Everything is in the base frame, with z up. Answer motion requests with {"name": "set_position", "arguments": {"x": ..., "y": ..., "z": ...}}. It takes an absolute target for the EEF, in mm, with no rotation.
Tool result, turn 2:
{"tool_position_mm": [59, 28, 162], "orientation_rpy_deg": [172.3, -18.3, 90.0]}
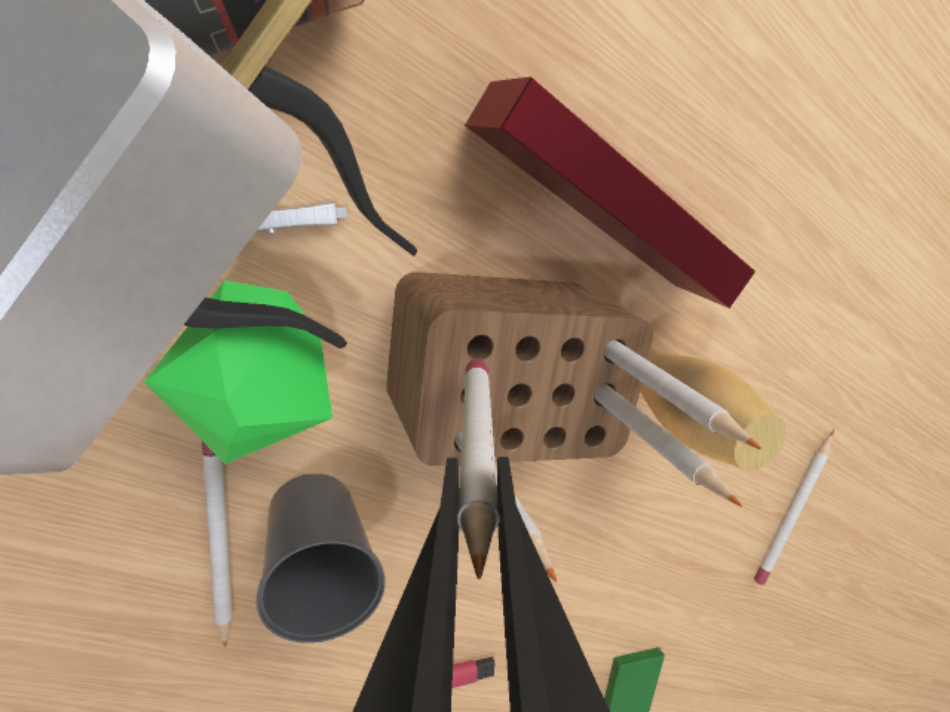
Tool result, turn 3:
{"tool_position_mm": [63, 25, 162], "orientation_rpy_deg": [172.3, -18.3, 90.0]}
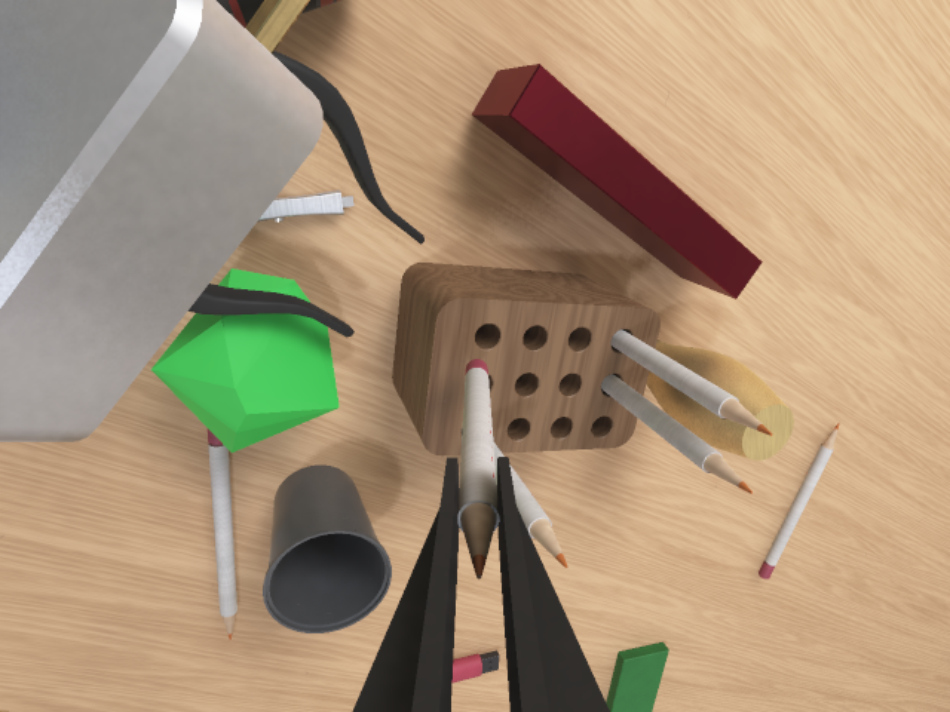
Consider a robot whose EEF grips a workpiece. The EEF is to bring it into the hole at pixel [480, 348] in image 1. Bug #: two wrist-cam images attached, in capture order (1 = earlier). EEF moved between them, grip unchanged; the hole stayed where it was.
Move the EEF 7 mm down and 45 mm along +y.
{"name": "set_position", "arguments": {"x": 63, "y": 70, "z": 155}}
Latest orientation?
[172.3, -18.3, 90.0]
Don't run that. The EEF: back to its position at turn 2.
{"name": "set_position", "arguments": {"x": 59, "y": 28, "z": 162}}
